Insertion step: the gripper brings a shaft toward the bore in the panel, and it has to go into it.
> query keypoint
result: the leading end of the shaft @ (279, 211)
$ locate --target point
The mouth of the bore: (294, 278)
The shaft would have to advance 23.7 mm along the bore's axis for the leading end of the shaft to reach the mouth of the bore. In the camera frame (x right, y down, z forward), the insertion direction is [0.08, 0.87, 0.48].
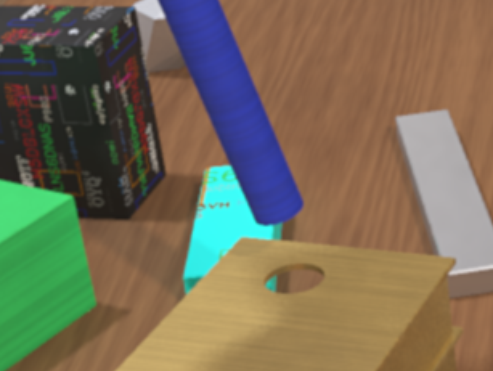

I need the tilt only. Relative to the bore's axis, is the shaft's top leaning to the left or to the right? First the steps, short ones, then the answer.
Tip at (279, 211)
50 mm back along its center line: (215, 63)
If it were straight, that would be at (255, 53)
The difference has a component of 40.4 px to the left
At about 3.58 px/mm, that's 40.4 / 3.58 = 11.3 mm
Its top leans asin(11.3 / 50) = 13° that way, so its tip points to the right
=> Left
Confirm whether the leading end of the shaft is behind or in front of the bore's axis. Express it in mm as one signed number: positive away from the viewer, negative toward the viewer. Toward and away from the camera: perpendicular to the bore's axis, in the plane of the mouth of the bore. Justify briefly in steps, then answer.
Tip at (279, 211), bore at (294, 278)
Gap along the axis ≈ 23.7 mm
Pushed straight in, it lands at (289, 280)
Its miss has a component of 1.7 px toward the viewer
Scale that way ≈ 1.59 px/mm
Offset = 1.7 / 1.59 = 1.1 mm
=> -1.1
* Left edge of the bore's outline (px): (264, 282)
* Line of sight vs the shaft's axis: 64°
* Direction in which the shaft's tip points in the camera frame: [0.30, 0.81, 0.50]
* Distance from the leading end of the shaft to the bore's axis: 1.9 mm
